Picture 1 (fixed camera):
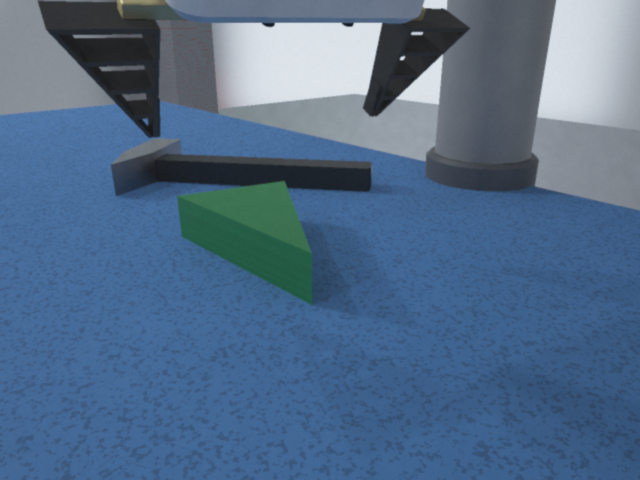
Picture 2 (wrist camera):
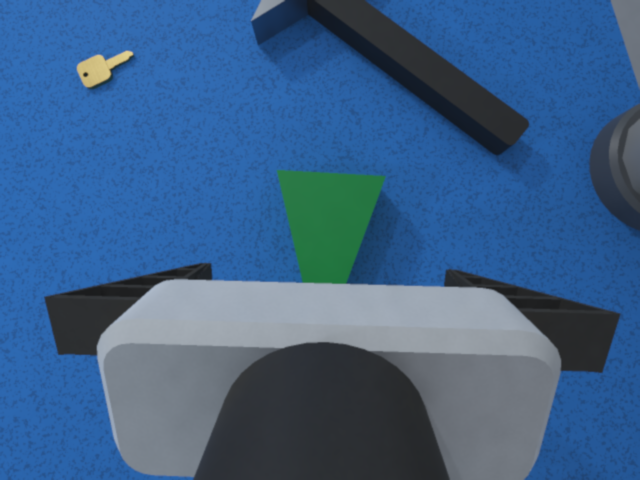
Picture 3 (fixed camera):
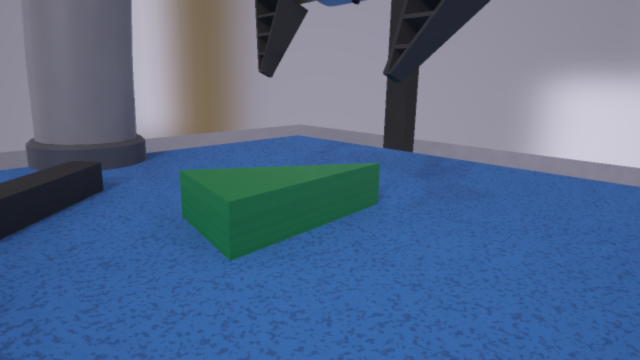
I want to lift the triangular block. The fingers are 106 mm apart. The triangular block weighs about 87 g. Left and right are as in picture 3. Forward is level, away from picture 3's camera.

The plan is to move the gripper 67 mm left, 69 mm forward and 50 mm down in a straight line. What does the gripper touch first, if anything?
Nothing
